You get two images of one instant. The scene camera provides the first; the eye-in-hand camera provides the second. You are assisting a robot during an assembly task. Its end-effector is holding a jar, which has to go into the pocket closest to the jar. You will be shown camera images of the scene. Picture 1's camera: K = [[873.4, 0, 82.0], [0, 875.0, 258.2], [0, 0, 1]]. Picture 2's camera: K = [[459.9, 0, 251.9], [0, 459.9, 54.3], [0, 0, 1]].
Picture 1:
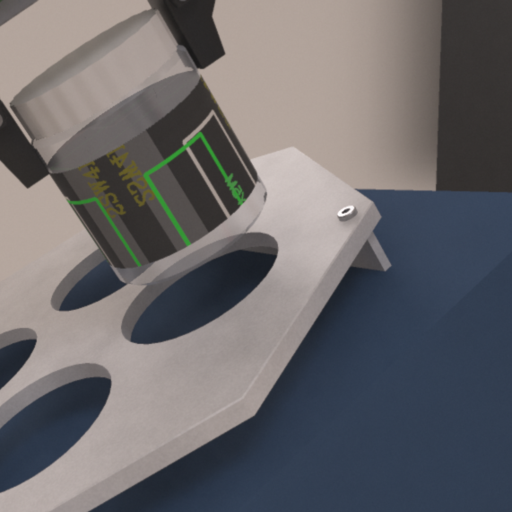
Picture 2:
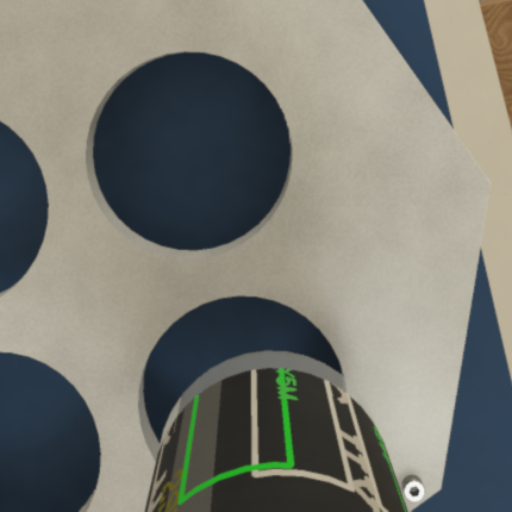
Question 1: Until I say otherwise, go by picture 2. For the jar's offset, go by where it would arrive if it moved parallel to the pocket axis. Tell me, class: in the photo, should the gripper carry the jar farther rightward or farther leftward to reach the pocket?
It should carry it farther leftward.
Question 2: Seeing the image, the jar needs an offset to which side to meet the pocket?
The left
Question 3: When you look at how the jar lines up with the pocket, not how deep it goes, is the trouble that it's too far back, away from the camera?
Yes
